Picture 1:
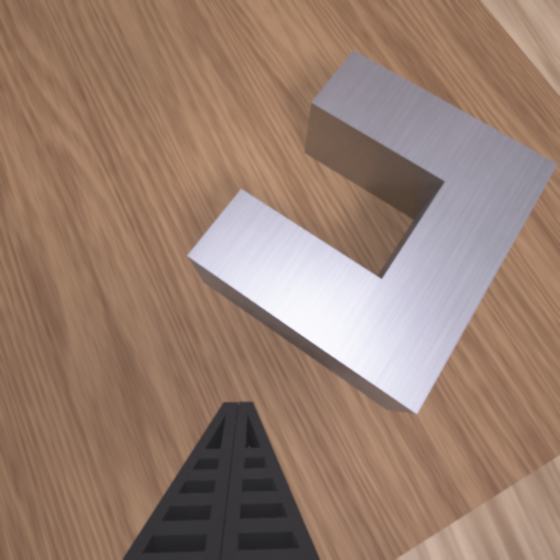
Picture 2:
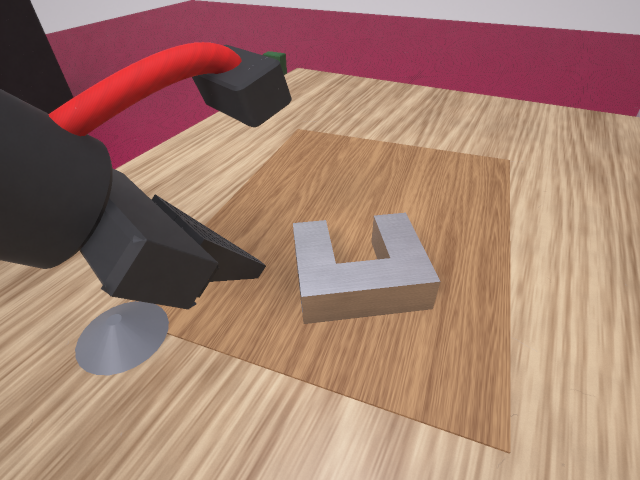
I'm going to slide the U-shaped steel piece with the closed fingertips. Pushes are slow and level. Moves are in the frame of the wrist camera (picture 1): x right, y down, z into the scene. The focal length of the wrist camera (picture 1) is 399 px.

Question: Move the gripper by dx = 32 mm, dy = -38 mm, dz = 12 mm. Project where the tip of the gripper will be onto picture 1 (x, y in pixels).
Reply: (336, 292)

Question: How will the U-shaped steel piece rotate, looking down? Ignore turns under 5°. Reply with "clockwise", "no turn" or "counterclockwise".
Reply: no turn

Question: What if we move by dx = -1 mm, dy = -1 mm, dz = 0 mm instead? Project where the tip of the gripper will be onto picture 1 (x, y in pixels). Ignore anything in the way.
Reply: (235, 413)

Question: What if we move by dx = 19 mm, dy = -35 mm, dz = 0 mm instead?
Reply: (301, 305)
